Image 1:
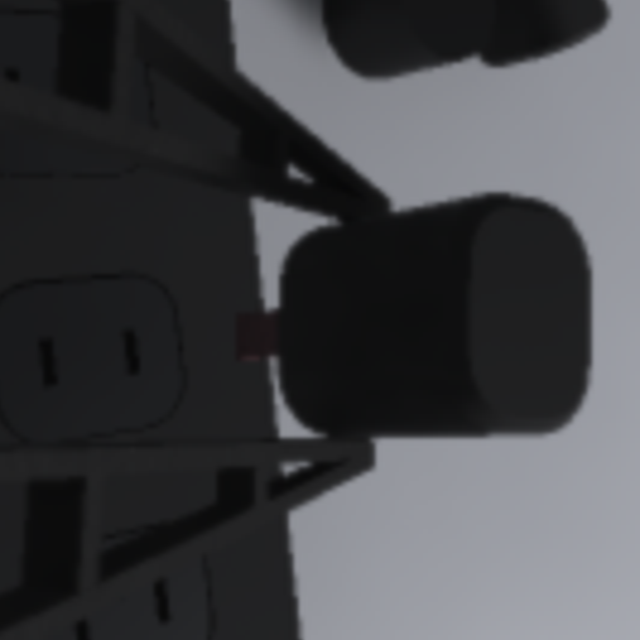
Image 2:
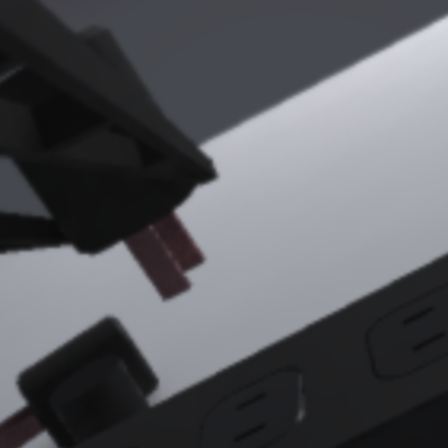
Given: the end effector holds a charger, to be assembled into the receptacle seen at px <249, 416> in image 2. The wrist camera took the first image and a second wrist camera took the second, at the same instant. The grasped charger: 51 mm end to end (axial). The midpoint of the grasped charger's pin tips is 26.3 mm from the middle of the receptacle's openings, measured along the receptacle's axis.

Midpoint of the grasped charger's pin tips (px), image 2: [186, 280]
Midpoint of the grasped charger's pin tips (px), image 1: [279, 340]
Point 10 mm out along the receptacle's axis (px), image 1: [124, 356]

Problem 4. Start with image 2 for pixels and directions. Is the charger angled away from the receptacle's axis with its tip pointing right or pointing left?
Right

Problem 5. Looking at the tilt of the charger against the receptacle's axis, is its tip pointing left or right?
Right
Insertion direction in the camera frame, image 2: [0.48, 0.84, 0.26]
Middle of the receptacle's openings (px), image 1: [90, 357]
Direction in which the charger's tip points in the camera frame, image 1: [-0.73, 0.05, 0.68]
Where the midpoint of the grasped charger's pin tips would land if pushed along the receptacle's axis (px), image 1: [181, 344]
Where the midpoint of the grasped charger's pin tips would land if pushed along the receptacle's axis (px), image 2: [250, 383]
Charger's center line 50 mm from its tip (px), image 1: [524, 314]
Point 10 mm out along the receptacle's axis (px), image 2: [224, 375]

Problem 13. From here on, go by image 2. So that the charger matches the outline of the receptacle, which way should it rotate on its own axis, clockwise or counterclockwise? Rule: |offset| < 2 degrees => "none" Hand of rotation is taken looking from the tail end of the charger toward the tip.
Counterclockwise

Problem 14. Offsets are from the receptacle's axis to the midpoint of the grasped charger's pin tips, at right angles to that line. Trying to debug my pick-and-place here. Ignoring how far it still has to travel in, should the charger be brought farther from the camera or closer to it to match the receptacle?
Closer

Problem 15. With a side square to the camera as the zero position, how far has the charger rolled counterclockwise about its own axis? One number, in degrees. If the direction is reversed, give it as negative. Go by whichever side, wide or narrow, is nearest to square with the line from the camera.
-25.4

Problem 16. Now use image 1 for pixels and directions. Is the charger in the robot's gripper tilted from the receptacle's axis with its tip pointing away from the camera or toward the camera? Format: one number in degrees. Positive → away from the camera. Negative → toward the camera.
0.3
